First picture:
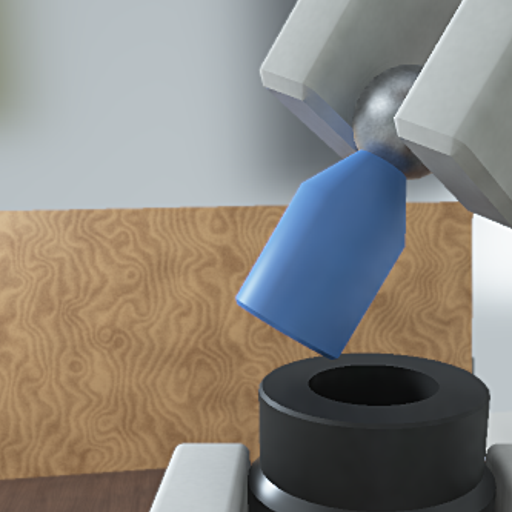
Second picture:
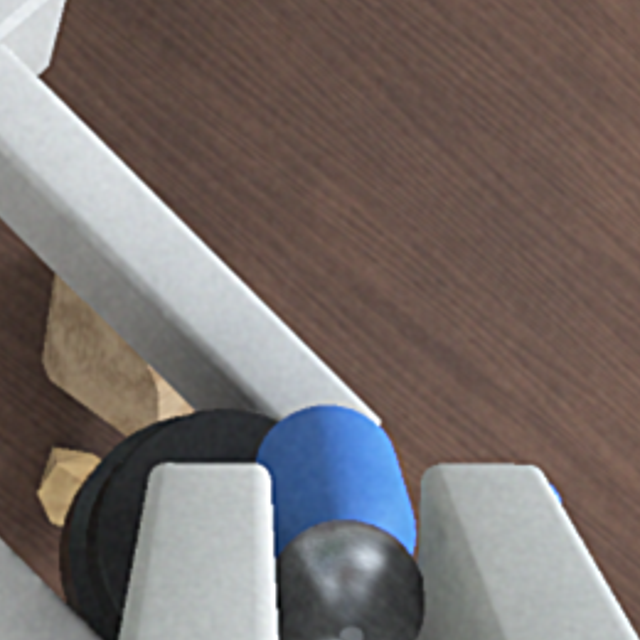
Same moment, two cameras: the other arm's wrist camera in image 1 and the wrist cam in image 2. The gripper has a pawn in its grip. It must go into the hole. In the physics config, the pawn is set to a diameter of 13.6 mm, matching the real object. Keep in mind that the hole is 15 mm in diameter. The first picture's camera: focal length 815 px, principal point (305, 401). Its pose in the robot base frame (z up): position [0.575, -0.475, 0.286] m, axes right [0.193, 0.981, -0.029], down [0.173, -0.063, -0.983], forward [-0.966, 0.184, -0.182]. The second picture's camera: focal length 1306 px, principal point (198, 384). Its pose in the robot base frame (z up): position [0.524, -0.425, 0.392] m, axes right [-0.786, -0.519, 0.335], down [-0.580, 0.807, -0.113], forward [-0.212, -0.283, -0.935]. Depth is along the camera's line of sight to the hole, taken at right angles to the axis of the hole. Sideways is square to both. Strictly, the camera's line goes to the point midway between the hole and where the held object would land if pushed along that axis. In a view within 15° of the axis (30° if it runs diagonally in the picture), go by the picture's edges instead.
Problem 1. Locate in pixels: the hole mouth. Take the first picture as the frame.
(373, 383)

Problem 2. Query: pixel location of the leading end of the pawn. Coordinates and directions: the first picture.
(285, 331)

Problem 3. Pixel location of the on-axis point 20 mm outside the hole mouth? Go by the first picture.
(378, 205)

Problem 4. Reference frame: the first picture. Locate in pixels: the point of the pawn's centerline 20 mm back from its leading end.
(375, 177)

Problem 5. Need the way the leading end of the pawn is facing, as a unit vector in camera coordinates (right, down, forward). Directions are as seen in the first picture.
[-0.51, 0.85, 0.10]

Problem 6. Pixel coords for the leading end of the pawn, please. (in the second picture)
(325, 469)

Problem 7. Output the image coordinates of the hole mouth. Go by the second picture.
(230, 539)

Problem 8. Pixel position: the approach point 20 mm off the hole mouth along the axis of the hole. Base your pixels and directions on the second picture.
(284, 517)

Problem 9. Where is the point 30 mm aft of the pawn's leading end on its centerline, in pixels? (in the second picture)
(348, 618)

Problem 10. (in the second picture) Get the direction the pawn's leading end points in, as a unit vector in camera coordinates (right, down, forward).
[0.03, -0.31, 0.95]

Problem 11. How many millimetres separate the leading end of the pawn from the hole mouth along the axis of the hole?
6 mm

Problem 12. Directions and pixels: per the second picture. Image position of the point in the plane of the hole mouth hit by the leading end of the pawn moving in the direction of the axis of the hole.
(308, 477)

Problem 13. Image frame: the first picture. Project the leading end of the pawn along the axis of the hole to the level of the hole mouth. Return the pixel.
(285, 379)

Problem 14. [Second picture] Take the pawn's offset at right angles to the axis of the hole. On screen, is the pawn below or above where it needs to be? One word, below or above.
above

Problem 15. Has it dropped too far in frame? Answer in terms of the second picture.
No

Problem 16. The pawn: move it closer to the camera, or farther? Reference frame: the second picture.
Closer

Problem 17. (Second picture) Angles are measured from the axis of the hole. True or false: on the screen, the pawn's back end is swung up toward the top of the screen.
False

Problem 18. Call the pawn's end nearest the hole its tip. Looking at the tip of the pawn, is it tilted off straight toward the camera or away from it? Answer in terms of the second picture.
Away

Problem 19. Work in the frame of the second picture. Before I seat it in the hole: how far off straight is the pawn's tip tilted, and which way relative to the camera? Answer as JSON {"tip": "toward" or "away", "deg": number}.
{"tip": "away", "deg": 25}

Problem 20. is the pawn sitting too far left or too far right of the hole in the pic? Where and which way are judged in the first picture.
too far left

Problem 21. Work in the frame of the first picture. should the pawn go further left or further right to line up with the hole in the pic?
further right

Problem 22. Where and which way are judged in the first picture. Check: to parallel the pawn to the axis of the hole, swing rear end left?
yes

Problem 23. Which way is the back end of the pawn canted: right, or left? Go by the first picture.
It's canted right.
